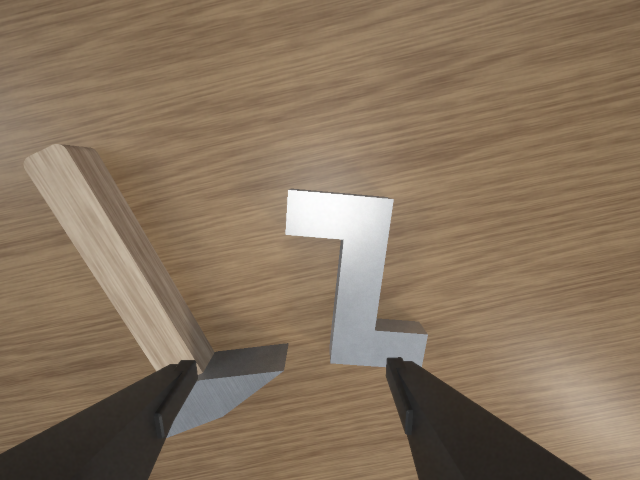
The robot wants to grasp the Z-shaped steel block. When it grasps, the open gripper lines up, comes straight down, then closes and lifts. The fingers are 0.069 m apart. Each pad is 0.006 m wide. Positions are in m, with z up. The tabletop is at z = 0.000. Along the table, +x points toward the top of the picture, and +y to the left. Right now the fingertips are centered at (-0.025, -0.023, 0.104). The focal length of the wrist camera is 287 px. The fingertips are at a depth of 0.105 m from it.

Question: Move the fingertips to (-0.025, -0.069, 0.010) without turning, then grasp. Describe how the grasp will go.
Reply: It's held firmly, and lifts cleanly.

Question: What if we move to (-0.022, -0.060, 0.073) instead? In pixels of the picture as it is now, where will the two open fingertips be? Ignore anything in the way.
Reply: (301, 318) and (447, 317)

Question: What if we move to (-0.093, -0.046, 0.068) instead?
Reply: (278, 433) and (405, 431)

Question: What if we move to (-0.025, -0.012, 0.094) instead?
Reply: (180, 352) and (352, 350)

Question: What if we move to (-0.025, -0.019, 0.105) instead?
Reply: (184, 371) and (374, 368)
